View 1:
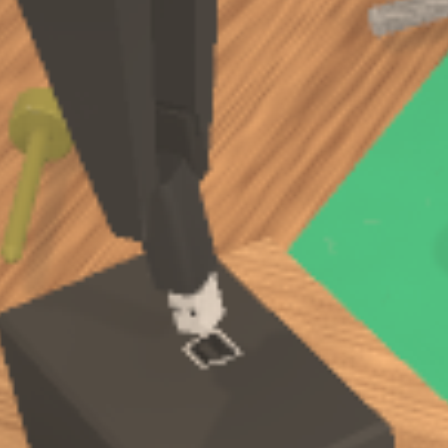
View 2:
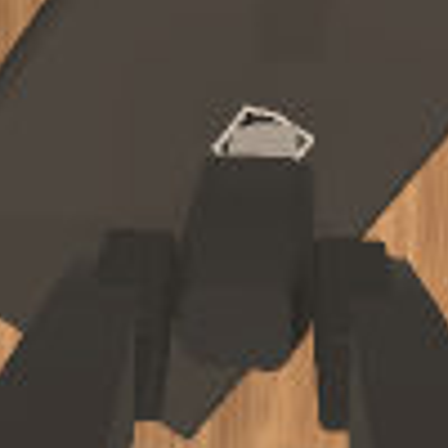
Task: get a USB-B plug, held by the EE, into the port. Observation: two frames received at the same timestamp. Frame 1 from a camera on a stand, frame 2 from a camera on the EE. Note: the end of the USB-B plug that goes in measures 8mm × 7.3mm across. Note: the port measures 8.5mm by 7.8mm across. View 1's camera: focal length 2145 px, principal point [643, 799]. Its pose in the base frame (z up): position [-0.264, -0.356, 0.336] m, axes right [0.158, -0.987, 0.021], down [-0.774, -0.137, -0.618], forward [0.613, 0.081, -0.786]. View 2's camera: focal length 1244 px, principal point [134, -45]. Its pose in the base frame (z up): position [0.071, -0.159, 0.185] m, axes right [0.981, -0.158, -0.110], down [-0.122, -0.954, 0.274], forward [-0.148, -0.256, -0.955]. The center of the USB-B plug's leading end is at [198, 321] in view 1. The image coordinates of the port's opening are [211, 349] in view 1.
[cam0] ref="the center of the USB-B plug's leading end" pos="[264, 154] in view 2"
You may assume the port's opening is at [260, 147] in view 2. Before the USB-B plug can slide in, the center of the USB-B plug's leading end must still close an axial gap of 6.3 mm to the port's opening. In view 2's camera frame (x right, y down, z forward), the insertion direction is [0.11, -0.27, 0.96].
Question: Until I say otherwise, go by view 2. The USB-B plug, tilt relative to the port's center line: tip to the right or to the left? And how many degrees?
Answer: Right, 3°
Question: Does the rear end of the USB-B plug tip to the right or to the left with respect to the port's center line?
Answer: Left
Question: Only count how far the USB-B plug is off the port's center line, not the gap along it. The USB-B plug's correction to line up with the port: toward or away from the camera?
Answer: Away
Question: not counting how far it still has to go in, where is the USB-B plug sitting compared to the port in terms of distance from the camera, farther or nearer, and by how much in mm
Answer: nearer, 2 mm
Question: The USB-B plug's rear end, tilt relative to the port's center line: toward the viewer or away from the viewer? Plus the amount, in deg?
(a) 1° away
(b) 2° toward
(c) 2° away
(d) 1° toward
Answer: b
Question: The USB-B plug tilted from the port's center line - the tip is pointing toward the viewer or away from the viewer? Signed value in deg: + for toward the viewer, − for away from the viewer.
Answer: -2
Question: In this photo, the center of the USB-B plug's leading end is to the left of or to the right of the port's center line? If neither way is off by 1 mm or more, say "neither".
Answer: neither
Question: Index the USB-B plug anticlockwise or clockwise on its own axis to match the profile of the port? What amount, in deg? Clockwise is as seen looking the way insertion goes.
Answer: Clockwise, 34°
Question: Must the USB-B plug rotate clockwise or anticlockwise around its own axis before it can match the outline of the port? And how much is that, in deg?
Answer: Clockwise, 34°
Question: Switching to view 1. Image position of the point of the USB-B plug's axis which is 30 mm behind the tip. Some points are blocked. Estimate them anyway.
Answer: [166, 201]
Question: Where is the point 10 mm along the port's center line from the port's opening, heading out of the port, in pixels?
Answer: [204, 310]
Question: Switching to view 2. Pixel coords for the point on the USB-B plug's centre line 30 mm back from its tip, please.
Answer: [243, 282]
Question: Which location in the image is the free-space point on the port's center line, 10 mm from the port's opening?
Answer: [258, 185]
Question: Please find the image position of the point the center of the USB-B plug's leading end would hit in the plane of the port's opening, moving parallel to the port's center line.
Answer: [265, 132]
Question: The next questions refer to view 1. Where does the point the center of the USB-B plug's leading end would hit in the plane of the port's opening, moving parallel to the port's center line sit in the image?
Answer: [202, 345]
